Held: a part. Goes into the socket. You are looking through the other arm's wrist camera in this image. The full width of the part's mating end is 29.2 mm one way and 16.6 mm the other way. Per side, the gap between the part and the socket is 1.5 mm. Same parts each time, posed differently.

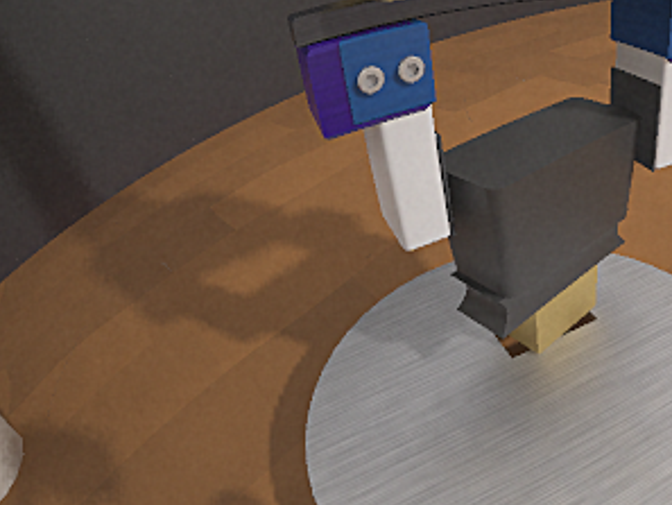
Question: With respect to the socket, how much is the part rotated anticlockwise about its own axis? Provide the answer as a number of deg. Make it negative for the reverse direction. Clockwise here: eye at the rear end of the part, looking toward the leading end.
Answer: 18

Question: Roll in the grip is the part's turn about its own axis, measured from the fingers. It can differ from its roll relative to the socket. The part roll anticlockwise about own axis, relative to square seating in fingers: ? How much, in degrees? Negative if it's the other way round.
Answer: 18

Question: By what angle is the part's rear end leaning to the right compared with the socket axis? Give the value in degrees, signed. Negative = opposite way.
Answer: 0

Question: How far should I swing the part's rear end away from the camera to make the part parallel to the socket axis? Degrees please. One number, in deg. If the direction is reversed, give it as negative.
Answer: 0
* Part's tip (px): [549, 319]

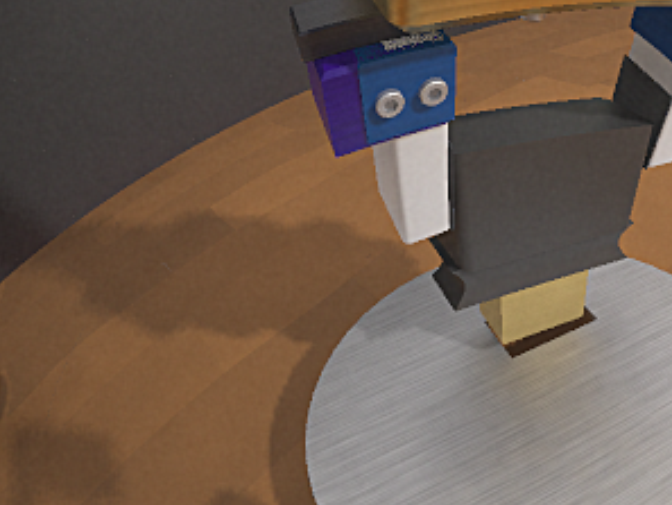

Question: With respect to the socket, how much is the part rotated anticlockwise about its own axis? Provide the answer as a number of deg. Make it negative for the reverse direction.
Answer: -1

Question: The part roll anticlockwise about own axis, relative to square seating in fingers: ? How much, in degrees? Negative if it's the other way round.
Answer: 0

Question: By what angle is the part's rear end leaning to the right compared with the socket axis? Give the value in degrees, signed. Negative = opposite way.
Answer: 4

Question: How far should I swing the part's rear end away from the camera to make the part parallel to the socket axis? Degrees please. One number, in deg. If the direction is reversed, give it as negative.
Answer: -3
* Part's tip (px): [531, 315]

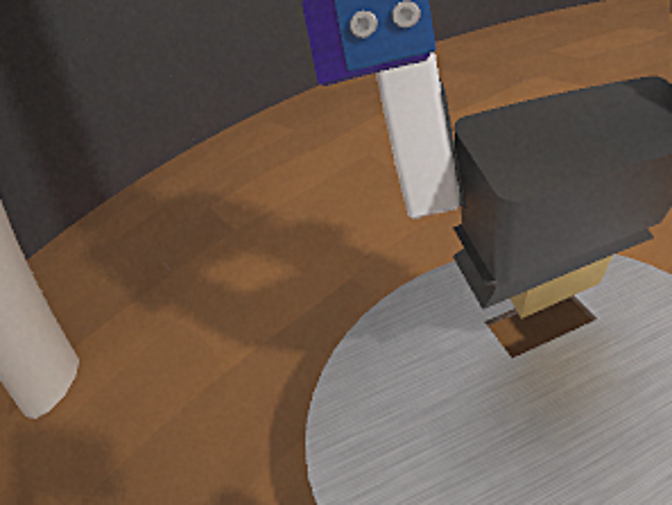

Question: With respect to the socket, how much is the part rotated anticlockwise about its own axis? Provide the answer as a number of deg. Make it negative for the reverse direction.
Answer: 1

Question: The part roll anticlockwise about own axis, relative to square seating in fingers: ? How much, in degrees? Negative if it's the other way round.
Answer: 15

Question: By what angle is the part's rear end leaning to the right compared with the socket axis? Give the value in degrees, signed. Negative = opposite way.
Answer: 10

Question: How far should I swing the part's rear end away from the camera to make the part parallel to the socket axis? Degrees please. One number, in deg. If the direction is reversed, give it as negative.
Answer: 19
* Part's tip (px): [547, 281]

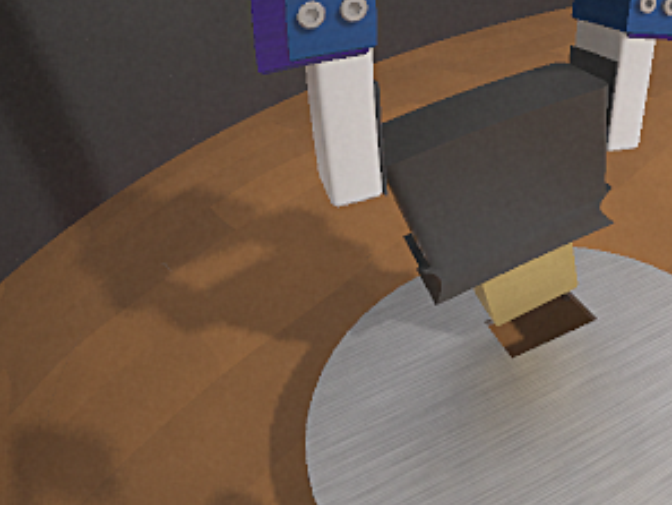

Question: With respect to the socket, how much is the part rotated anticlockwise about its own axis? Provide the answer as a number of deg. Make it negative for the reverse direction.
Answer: -3

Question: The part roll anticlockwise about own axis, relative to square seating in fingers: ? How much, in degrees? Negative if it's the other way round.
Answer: -3

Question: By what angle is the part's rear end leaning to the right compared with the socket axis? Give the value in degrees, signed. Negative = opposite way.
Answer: -6

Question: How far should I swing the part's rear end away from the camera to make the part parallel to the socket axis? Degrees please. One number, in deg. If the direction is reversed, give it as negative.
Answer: 4
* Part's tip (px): [526, 292]
